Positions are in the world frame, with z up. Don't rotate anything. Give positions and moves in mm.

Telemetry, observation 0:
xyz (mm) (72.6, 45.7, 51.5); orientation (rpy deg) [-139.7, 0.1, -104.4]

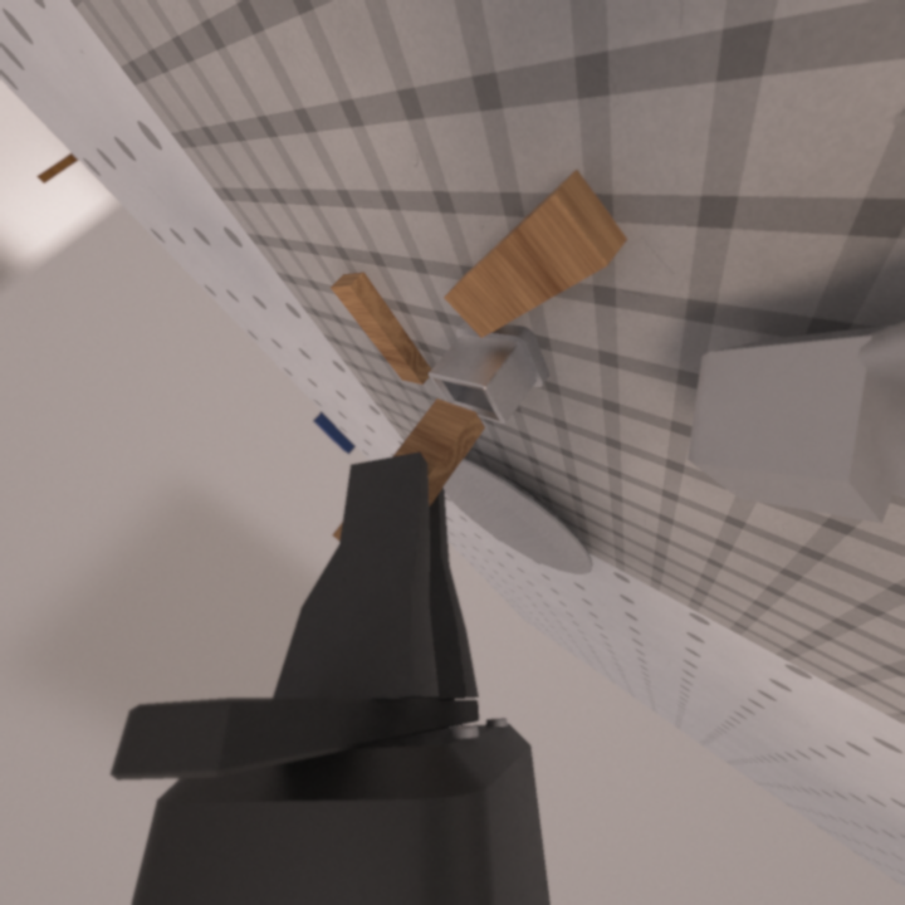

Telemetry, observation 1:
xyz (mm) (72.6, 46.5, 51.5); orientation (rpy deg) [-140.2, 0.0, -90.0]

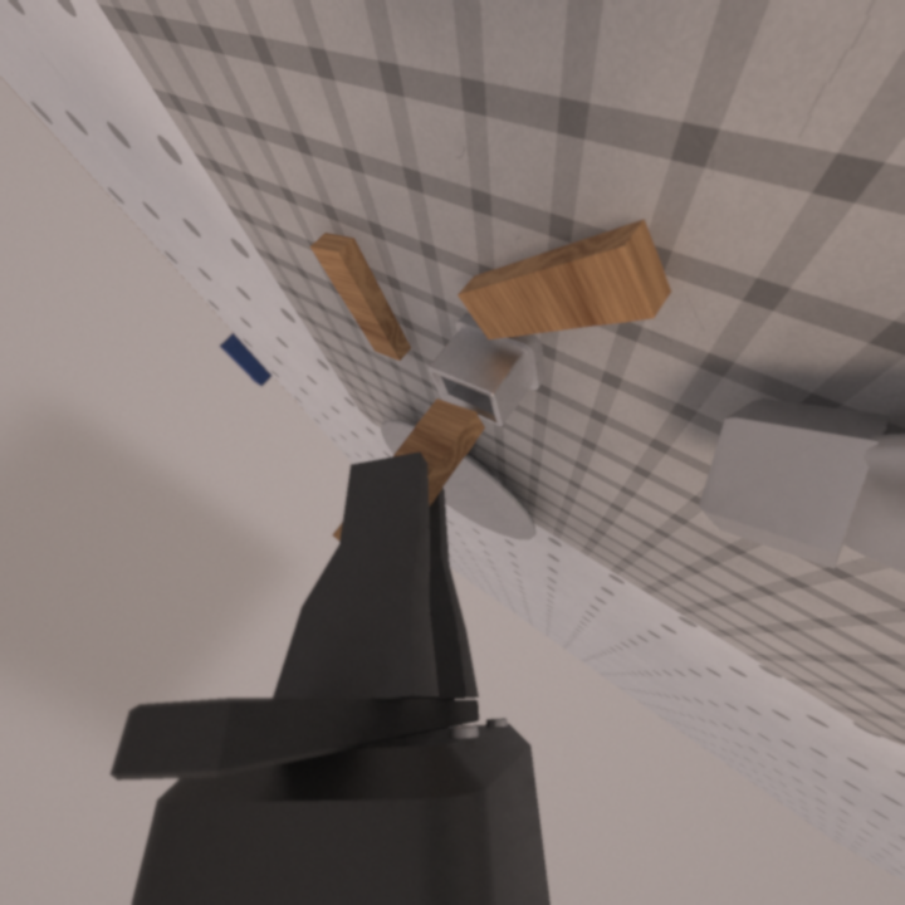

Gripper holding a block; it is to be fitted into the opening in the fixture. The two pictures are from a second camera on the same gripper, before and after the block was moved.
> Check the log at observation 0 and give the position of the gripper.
(72.6, 45.7, 51.5)
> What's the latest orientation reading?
[-140.2, 0.0, -90.0]
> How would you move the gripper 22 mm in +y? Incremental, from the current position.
(0.0, 22.0, 0.0)
